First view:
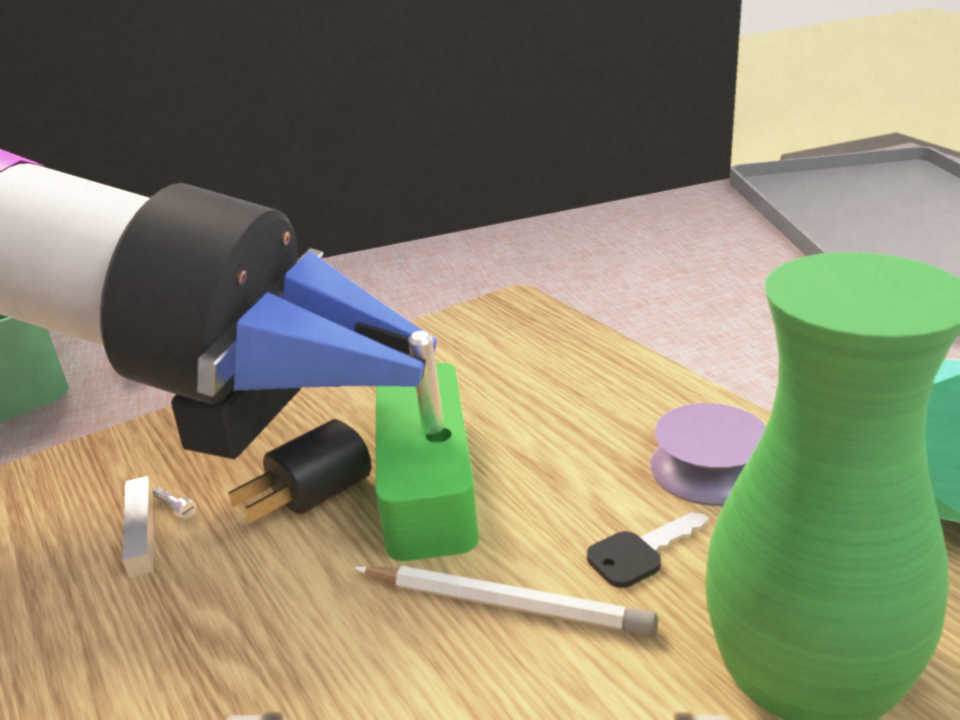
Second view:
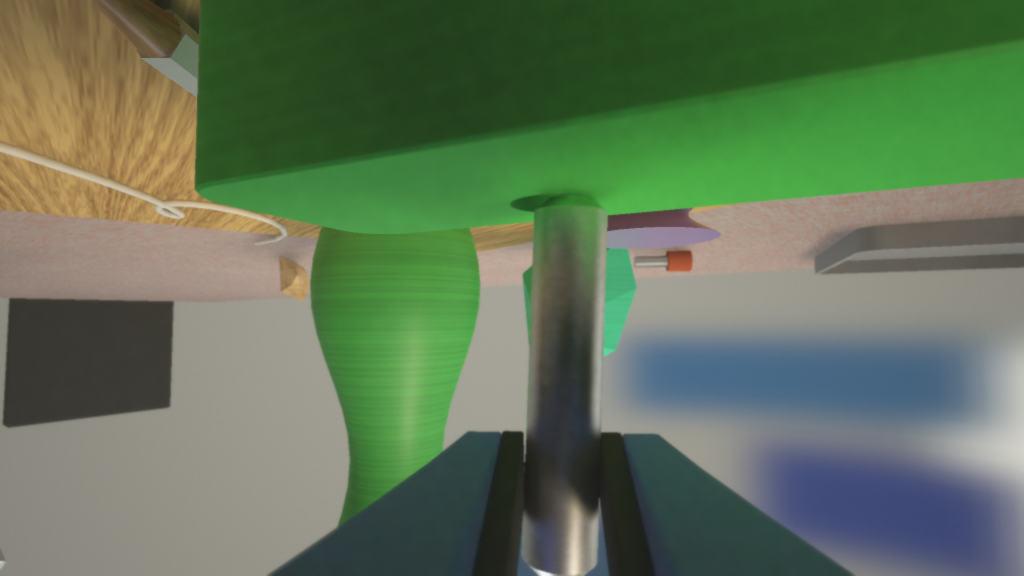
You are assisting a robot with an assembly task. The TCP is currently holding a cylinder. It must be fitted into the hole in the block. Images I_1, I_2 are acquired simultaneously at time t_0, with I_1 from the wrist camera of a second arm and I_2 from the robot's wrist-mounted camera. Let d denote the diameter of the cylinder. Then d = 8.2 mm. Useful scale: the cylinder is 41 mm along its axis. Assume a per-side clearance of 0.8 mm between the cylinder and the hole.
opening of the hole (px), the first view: (438, 434)
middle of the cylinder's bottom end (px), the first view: (433, 430)
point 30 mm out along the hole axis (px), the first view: (429, 363)
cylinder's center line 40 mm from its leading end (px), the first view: (420, 337)
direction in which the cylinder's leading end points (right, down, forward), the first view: [0.08, 0.84, 0.53]
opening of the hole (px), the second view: (550, 204)
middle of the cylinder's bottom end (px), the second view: (571, 200)
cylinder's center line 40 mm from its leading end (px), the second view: (559, 563)
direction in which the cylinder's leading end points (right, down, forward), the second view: [0.04, -1.00, 0.05]
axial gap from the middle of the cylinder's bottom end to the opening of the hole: 0.3 mm
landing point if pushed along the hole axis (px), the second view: (571, 198)
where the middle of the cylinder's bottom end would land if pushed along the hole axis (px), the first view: (433, 430)

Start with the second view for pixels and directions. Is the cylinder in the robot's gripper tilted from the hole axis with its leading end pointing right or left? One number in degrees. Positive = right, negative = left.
3

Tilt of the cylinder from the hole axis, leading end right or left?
right

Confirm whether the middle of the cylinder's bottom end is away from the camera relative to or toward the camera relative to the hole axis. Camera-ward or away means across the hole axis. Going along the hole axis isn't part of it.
toward
